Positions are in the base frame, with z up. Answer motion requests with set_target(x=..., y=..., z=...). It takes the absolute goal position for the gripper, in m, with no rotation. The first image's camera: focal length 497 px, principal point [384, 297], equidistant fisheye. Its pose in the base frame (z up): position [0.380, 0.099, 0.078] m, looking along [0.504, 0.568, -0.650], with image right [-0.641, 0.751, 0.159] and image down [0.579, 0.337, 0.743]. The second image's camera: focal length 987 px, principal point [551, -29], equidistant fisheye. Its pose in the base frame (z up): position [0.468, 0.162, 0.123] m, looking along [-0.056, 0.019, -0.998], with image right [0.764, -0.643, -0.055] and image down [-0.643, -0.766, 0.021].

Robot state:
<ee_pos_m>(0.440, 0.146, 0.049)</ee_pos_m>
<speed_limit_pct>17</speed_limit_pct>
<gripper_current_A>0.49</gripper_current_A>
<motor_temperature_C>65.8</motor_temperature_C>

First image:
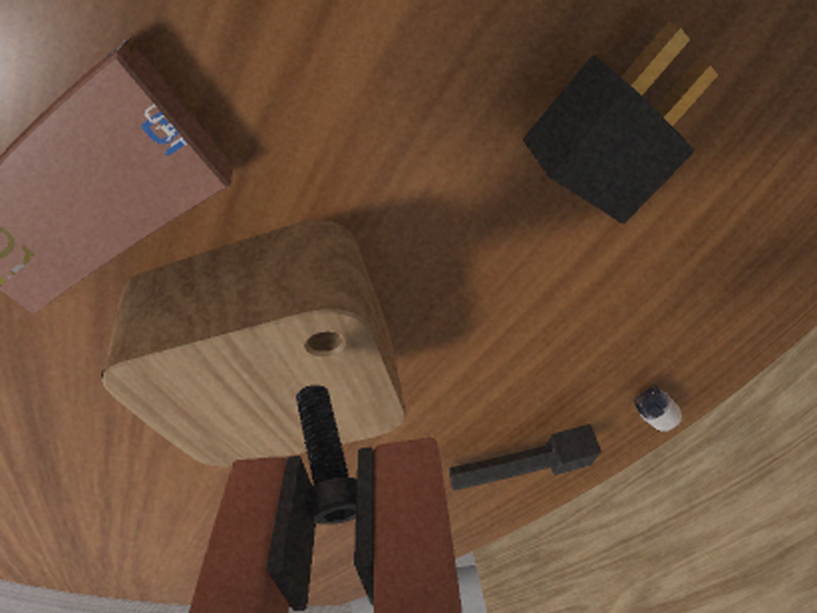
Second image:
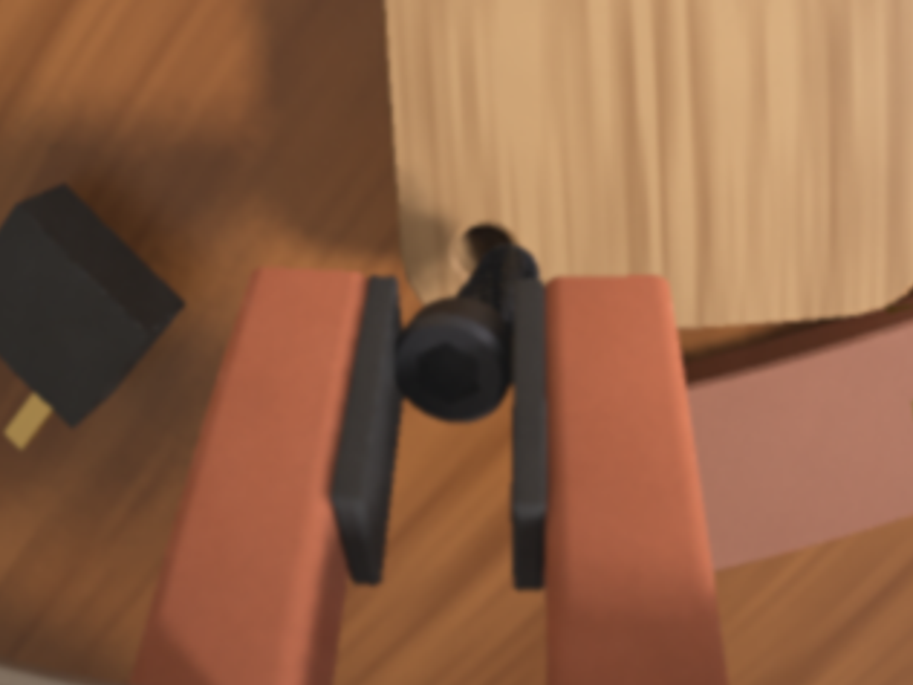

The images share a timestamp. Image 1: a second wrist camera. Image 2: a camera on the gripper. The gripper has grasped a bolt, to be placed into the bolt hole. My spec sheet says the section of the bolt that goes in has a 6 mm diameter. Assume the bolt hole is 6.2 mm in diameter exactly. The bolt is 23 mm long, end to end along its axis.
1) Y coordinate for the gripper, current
0.146 m
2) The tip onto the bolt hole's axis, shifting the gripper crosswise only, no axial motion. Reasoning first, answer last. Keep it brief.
Now at (0.440, 0.146, 0.049)
Move by (-0.004, 0.001, 0.000)
x: 0.440 - 0.004 = 0.436
y: 0.146 + 0.001 = 0.147
z: 0.049 + 0.000 = 0.049
Answer: set_target(x=0.436, y=0.147, z=0.049)
